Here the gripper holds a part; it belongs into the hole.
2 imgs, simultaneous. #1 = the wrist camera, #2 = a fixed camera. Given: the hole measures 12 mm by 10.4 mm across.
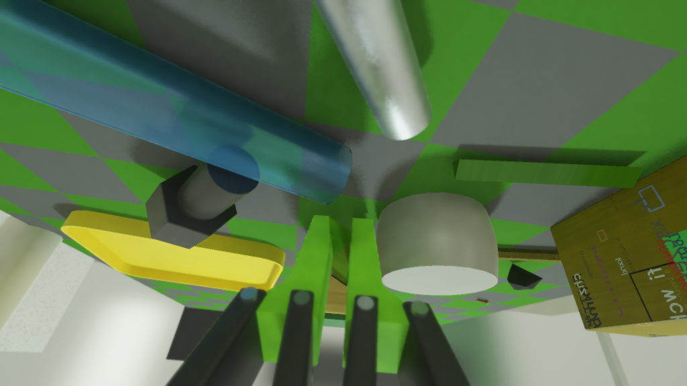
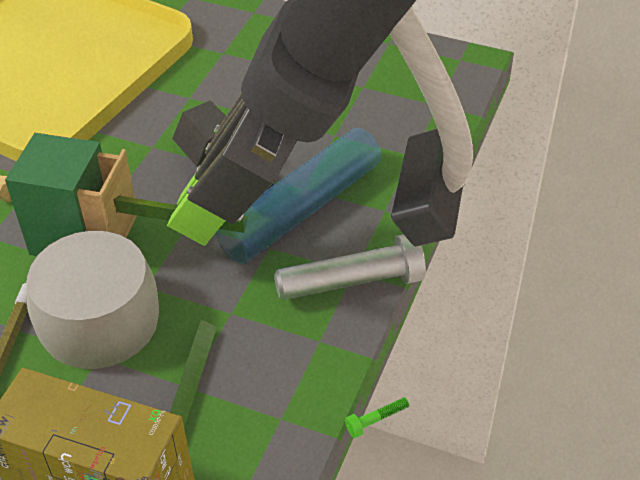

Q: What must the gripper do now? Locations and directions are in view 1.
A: It's lined up and straight, so push it straight in.
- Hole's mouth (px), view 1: [342, 275]
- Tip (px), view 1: [342, 275]
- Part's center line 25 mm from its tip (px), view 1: [342, 262]
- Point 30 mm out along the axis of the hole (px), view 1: [342, 259]
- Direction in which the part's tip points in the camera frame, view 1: [-0.02, 0.53, 0.85]
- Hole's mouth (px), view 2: [117, 202]
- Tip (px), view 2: [117, 202]
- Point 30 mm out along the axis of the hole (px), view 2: [168, 210]
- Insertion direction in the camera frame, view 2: [-0.97, -0.16, 0.16]
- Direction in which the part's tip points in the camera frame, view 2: [-0.97, -0.16, 0.16]
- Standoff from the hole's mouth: 0.2 mm
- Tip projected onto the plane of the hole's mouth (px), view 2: [117, 202]
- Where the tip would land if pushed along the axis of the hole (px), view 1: [342, 275]
